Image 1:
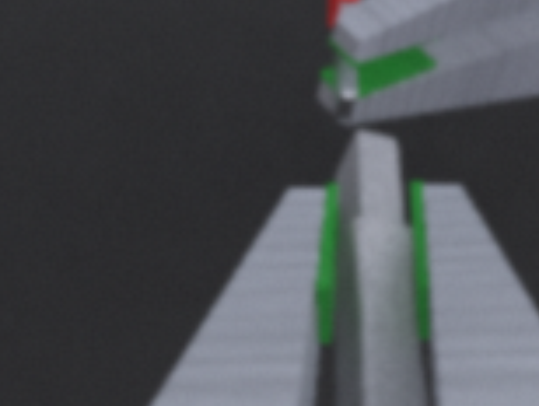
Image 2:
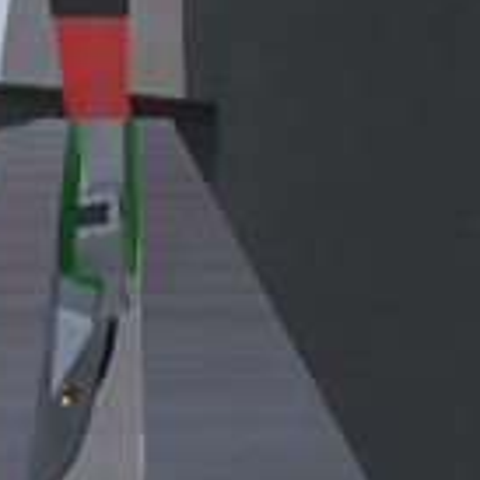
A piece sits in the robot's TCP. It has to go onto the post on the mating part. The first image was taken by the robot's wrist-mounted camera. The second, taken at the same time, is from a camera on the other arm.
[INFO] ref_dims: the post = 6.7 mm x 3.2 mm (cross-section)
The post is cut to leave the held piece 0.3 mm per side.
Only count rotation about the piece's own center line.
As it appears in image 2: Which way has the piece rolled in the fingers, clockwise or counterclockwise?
Counterclockwise
